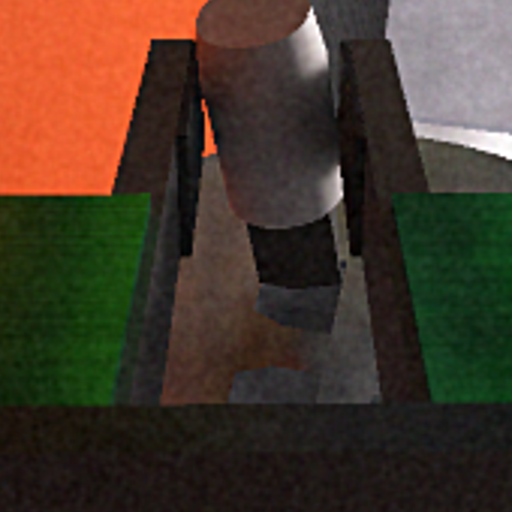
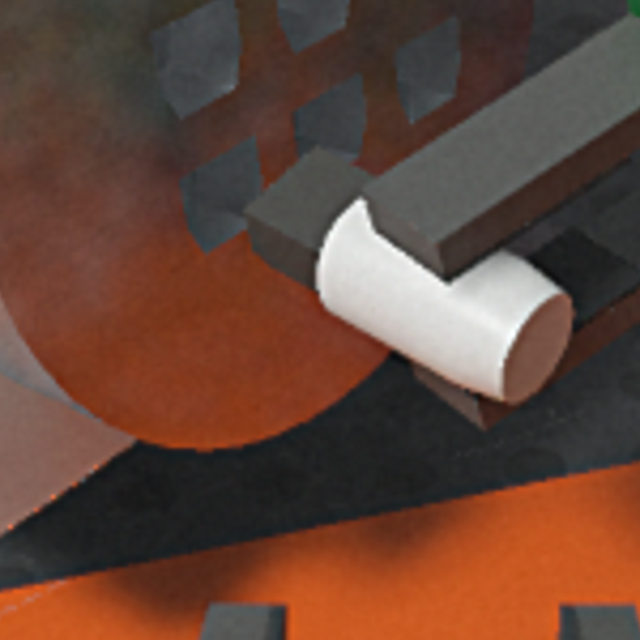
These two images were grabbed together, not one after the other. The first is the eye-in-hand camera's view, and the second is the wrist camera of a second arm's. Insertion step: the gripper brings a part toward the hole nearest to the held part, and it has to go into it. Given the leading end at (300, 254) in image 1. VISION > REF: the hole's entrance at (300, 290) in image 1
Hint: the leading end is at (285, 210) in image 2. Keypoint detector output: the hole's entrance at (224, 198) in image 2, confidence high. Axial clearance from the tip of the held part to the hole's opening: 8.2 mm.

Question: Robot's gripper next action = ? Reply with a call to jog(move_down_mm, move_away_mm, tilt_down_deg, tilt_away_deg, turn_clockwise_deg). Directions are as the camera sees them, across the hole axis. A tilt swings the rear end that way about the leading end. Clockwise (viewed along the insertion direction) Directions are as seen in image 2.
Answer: jog(1.0, -1.0, -8, -5, 12)
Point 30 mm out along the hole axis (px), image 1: (304, 111)
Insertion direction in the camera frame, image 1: [-0.02, 0.78, 0.63]
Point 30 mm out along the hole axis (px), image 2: (428, 271)
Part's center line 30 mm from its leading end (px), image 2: (495, 325)
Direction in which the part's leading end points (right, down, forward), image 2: [-0.78, -0.51, 0.37]
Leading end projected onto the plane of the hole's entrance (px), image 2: (232, 191)
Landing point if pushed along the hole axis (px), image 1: (299, 298)
